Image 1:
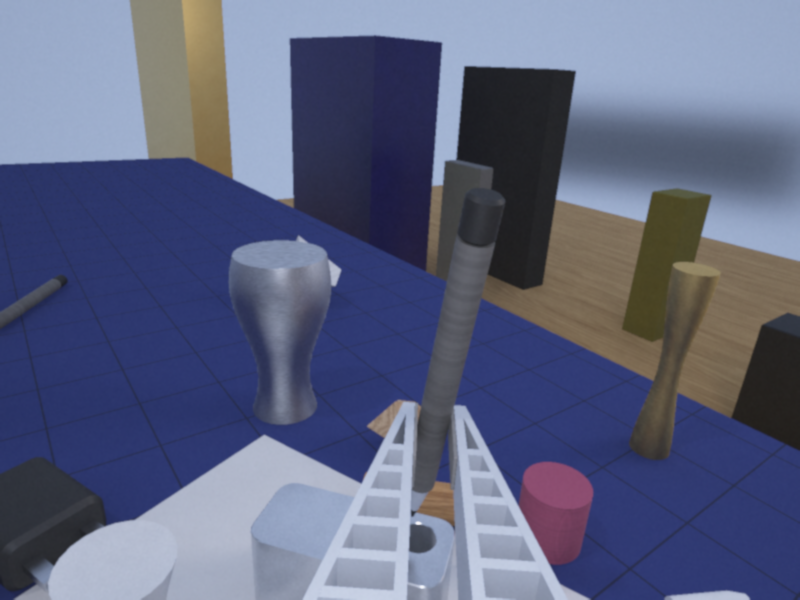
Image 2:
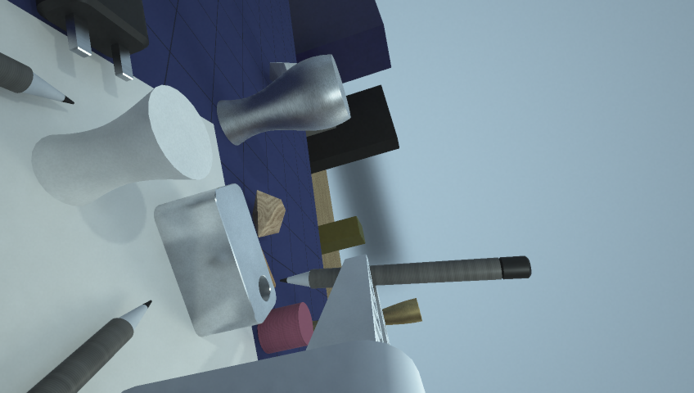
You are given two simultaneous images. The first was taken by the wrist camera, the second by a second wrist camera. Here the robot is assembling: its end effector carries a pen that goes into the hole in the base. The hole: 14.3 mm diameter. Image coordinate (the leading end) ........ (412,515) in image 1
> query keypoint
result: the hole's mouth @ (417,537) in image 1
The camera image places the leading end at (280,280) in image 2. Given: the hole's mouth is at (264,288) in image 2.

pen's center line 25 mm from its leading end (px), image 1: (422,469)
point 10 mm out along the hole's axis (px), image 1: (419,516)
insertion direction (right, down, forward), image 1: [-0.05, 0.93, 0.38]
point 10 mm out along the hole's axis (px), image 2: (281,284)
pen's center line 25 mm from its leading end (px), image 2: (322,278)
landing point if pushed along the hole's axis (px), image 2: (263,284)
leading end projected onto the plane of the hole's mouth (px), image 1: (410,537)

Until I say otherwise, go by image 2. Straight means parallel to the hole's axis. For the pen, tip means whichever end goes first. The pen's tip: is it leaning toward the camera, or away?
away

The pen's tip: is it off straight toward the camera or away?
Away, by 5°.

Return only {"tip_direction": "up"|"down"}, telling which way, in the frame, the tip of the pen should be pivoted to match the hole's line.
{"tip_direction": "down"}

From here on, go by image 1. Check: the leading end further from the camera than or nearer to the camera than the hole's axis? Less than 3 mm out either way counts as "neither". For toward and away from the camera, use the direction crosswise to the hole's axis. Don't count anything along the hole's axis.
neither
